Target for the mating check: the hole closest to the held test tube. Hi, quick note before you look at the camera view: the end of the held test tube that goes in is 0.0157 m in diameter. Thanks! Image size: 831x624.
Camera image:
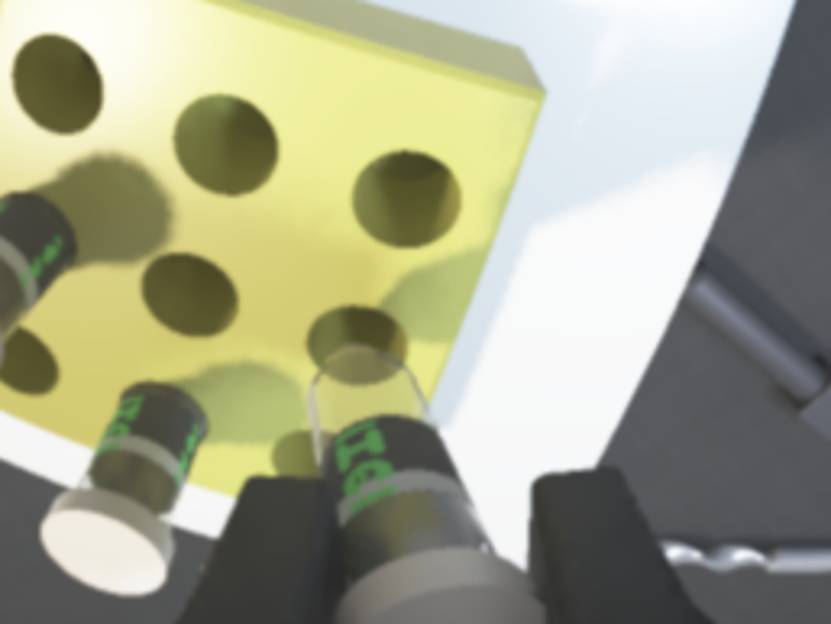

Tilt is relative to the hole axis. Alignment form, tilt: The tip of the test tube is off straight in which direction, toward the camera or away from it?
The tip is off straight by 8.5° away from the camera.
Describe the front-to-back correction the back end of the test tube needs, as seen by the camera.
Leaning away from the camera
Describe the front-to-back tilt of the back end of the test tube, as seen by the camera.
Leaning toward the camera
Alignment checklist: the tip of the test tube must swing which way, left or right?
right
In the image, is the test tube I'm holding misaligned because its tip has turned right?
No
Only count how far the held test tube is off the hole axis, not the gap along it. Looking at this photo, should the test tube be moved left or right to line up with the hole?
It should be moved right.
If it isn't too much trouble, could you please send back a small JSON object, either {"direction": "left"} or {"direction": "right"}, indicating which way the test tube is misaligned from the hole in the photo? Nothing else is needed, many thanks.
{"direction": "left"}
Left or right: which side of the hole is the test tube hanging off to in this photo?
left
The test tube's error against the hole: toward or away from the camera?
Toward
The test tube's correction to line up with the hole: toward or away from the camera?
Away
